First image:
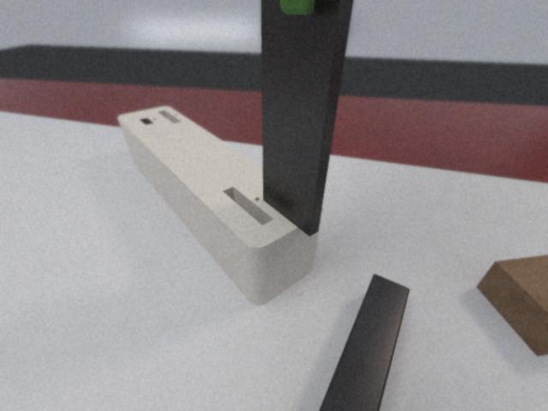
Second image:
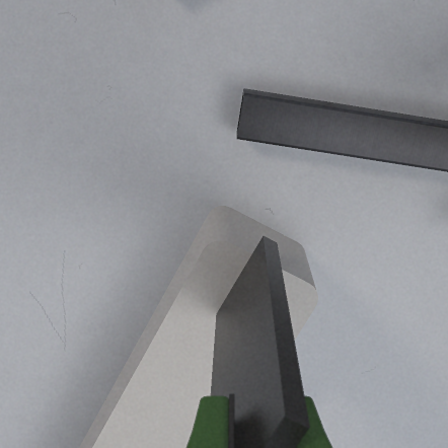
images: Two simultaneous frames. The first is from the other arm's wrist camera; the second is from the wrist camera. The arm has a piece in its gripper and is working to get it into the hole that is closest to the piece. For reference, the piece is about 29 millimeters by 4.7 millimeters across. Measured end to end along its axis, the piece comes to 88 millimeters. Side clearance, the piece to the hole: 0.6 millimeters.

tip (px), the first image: [288, 215]
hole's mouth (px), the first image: [246, 204]
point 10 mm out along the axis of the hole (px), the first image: [245, 184]
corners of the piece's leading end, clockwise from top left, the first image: [262, 200], [271, 196], [318, 231], [309, 237]
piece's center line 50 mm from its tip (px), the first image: [296, 86]
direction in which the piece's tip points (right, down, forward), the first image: [-0.01, 0.79, 0.61]
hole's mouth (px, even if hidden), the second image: [246, 336]
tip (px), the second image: [246, 278]
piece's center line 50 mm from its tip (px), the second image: [249, 366]
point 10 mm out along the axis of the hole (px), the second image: [246, 352]
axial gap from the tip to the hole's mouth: 0.1 mm
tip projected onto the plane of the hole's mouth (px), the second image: [246, 278]
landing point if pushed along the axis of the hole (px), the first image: [288, 215]
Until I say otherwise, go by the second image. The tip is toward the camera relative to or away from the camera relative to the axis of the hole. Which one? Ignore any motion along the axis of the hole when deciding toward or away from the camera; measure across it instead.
toward
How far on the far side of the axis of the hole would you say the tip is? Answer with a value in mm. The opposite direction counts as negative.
-19.3
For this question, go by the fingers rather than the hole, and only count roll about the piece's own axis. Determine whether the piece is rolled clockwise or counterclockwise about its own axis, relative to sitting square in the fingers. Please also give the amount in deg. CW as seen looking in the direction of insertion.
clockwise, 29°
